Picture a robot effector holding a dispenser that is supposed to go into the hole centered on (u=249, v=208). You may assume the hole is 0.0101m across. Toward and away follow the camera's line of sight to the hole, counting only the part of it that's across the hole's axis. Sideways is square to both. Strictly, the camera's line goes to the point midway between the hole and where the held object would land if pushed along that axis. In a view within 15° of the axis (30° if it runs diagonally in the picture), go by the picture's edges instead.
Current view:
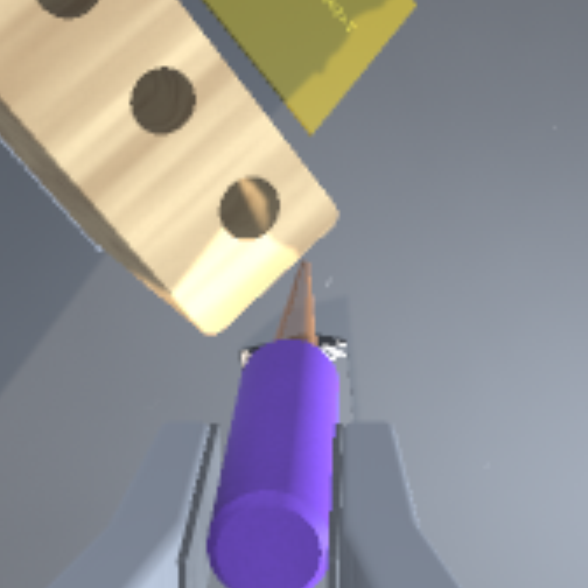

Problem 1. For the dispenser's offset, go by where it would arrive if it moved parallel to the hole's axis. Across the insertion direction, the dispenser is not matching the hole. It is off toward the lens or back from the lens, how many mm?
Back from the lens, 12.4 mm.
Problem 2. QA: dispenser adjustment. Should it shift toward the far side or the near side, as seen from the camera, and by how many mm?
Near side, 12.4 mm
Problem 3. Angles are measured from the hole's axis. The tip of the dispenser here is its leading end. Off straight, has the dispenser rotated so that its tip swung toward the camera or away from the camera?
Away from the camera
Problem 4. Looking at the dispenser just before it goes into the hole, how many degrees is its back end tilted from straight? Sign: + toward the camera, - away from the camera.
+22°
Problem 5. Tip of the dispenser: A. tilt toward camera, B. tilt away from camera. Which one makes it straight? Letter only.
A
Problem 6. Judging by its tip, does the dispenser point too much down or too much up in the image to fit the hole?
up
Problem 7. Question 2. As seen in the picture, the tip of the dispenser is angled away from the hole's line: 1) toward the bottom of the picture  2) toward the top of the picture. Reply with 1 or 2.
2
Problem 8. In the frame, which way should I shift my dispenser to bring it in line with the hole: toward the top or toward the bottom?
top
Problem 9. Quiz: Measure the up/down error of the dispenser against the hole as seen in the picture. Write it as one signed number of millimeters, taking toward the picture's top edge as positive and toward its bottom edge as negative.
-3.1 mm
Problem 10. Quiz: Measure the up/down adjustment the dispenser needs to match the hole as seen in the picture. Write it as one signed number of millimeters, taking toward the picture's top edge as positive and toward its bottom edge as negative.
+3.1 mm
